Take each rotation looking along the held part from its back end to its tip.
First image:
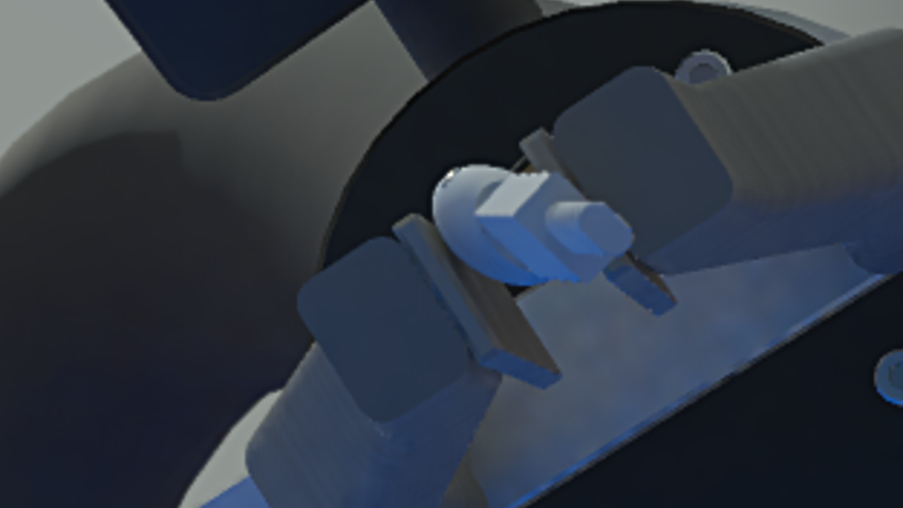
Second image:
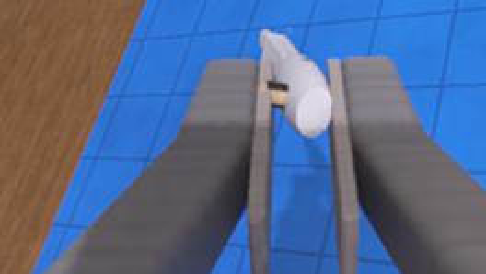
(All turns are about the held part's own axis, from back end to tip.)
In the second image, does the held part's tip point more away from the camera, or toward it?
away
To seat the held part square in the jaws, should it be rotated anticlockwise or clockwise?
anticlockwise
